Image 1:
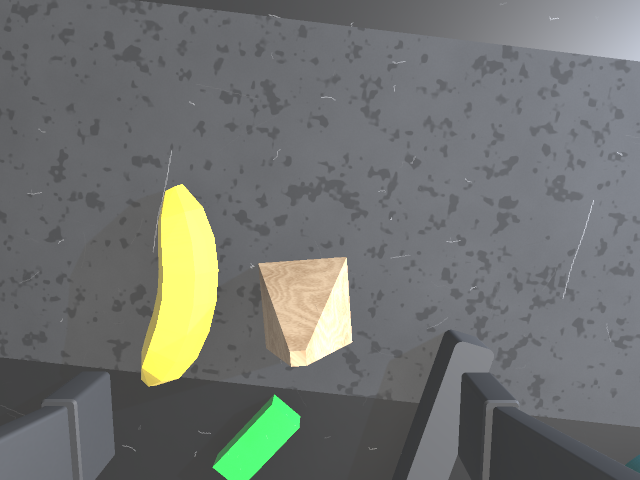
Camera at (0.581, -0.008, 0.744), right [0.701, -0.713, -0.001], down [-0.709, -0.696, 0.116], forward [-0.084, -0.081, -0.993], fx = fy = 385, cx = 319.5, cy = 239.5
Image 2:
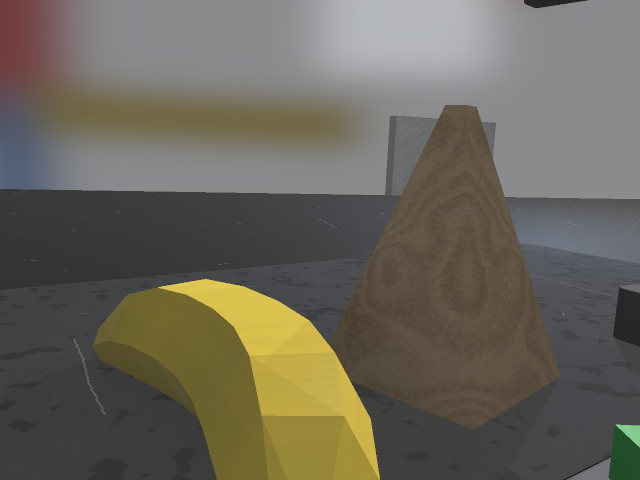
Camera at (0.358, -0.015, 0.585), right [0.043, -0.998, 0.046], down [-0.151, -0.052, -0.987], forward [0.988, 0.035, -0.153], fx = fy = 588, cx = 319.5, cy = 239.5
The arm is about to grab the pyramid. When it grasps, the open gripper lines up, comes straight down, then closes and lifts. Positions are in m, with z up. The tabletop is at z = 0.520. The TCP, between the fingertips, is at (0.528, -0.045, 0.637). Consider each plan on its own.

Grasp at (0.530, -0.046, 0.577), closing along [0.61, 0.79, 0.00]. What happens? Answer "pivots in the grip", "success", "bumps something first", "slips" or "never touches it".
success

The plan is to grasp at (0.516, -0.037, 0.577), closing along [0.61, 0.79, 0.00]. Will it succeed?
Yes

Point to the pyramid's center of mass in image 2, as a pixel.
(445, 300)
